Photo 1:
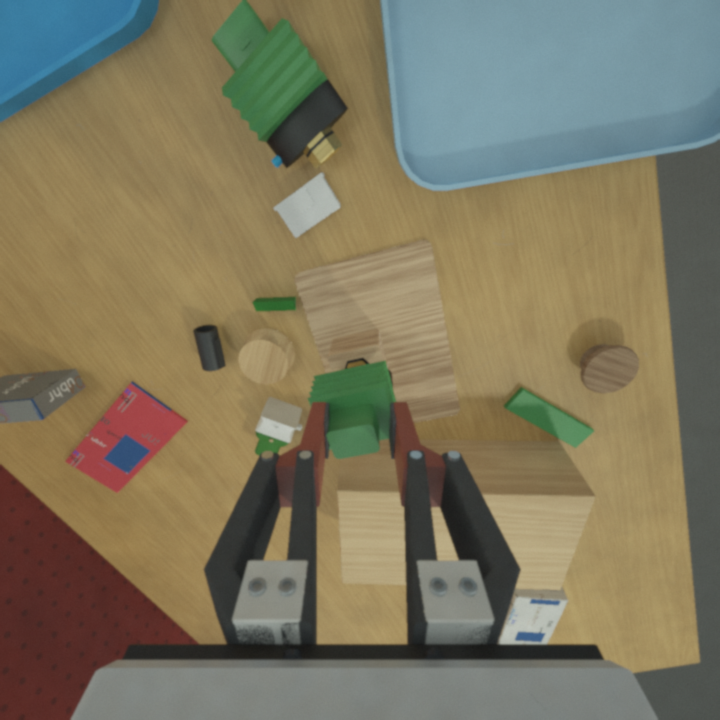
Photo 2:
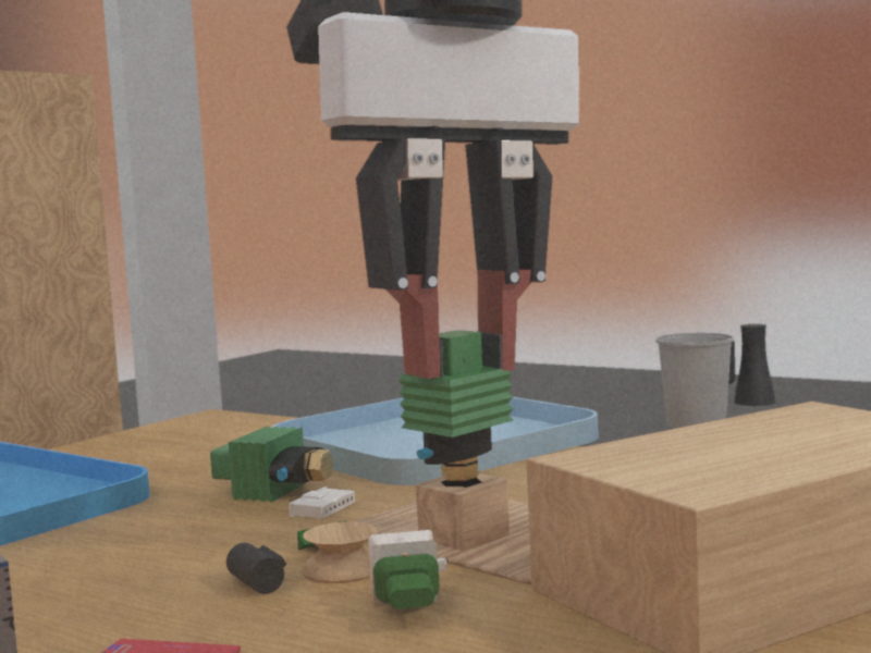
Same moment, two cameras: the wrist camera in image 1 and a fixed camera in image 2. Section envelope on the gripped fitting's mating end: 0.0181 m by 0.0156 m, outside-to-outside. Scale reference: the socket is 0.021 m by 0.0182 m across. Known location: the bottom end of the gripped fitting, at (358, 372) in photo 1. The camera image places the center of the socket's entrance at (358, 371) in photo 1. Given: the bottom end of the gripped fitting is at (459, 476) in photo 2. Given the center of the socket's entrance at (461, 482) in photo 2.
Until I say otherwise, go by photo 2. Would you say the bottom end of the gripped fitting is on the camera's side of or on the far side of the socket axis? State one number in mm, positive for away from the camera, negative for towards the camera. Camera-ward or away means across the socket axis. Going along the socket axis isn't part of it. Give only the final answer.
+1
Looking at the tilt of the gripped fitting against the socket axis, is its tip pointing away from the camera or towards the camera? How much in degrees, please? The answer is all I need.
0 degrees
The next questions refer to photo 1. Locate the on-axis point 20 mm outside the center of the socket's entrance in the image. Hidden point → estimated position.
(357, 387)
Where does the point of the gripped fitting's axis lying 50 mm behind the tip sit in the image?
(354, 419)
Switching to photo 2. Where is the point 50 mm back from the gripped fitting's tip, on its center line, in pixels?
(455, 372)
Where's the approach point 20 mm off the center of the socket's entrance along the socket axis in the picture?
(459, 440)
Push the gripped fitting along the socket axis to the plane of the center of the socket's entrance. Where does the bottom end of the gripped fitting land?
(460, 481)
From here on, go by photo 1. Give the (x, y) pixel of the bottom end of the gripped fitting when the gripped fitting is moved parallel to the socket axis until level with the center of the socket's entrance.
(358, 370)
